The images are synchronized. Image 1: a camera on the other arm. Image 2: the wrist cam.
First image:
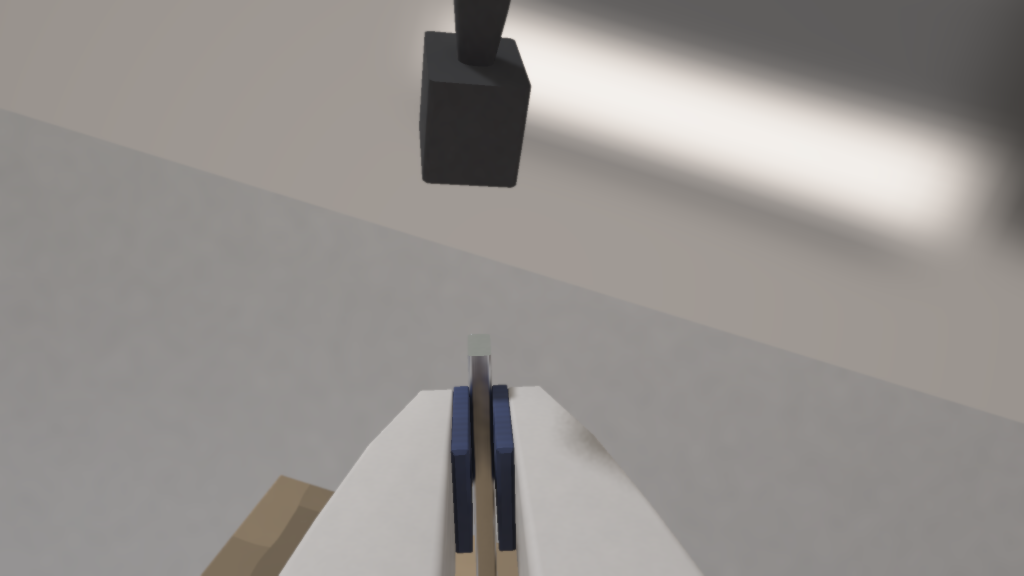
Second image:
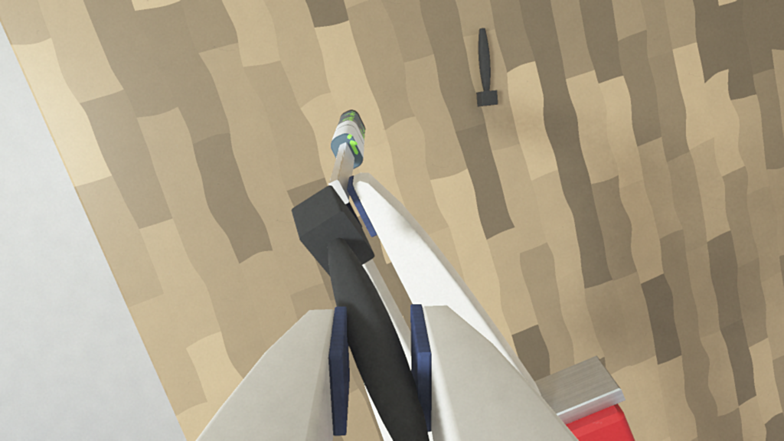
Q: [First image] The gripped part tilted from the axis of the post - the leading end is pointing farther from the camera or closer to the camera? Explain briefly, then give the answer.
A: If it were straight, the gripped part would be seen about 81° from end-on
It's seen about 62° from end-on
Its back end leans 81 - 62 = 19° closer to the camera, so its leading end points farther from the camera
=> Farther
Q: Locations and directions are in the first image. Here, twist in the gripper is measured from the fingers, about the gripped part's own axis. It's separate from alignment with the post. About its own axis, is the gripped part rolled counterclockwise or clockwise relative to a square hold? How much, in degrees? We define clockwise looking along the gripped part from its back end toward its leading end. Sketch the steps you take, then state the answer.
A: Across its leading end, its midline runs from x=420, y=152 to x=509, y=158
Square in the fingers, that would run from x=424, y=143 to x=506, y=167
So it's rolled about 27° counterclockwise
=> Counterclockwise, 27 degrees
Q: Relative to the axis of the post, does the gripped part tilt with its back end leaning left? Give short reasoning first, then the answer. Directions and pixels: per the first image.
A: Leading end at x=465, y=155
10 mm back along its center line: x=472, y=86
If it were straight, that would be at x=462, y=80
The difference has a component of 9.7 px right
At about 7.64 px/mm, that's 9.7 / 7.64 = 1.3 mm
Its back end leans asin(1.3 / 10) = 7° that way, so its leading end points left
=> No
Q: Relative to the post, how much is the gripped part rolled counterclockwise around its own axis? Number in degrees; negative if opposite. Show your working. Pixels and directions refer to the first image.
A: Across its leading end, its midline runs from x=420, y=152 to x=509, y=158
Matched to the post, that would run from x=420, y=150 to x=509, y=159
So it's rolled about 5° counterclockwise
=> 5
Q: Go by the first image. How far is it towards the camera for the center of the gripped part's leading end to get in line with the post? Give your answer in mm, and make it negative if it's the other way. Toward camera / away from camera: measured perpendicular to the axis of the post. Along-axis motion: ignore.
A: 1.2
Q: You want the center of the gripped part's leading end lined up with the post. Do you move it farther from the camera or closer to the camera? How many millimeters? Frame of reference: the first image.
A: Closer, 1.2 mm
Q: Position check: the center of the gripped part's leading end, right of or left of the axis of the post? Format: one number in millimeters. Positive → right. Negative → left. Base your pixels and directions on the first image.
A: -1.0
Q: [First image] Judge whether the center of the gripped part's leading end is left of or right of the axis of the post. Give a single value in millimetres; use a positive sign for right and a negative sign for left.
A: -1.0
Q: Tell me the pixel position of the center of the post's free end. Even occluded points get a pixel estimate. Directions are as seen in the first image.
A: x=479, y=344
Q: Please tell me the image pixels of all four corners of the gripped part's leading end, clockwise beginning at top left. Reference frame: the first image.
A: x=418, y=125, x=502, y=130, x=516, y=189, x=422, y=184
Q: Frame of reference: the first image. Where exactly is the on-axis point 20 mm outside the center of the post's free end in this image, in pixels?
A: x=474, y=213
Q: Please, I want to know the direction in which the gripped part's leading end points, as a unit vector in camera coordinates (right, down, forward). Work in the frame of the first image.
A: [-0.13, 0.78, 0.61]
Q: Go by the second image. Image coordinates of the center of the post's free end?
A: x=338, y=193
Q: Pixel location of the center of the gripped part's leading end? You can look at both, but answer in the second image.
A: x=327, y=218
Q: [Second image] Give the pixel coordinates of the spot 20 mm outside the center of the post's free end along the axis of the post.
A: x=334, y=212
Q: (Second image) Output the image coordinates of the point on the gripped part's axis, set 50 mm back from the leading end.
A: x=378, y=352
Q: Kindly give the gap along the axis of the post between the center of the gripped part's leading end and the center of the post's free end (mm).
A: 27.9 mm
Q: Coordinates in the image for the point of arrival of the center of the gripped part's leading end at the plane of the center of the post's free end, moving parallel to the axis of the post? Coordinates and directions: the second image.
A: x=333, y=191
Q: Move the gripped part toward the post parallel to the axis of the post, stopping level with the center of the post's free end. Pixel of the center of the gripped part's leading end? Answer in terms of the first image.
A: x=472, y=341
